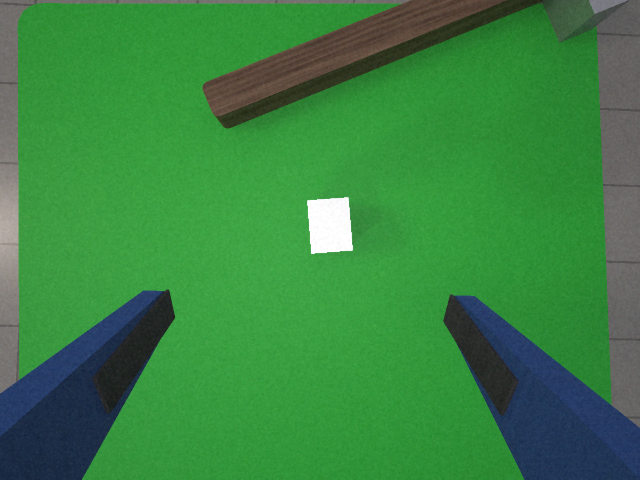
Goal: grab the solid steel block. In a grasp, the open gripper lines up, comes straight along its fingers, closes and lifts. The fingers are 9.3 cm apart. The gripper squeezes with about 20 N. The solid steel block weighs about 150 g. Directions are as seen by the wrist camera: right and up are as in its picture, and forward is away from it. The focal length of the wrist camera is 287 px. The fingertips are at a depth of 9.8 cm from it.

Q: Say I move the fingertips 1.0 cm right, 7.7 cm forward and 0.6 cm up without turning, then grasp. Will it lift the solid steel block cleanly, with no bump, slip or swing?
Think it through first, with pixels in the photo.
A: Open fingertips: [254, 265] and [406, 268]
Their height above the table: 1.1 cm
Way in: clear.
Between the pads: nothing. They close 0.4 cm to the side of it.
Answer: No

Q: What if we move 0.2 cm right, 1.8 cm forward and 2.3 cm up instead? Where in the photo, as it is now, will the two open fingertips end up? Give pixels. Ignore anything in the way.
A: [200, 237] and [431, 242]

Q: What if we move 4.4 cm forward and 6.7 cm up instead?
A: [218, 147] and [407, 152]

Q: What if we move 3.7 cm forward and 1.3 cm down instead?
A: [213, 315] and [412, 317]

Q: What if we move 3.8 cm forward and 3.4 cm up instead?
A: [214, 212] and [410, 216]

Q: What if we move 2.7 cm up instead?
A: [172, 224] and [446, 230]

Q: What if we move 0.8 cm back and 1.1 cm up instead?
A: [159, 273] and [456, 278]

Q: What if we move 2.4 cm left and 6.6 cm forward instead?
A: [191, 277] and [354, 280]
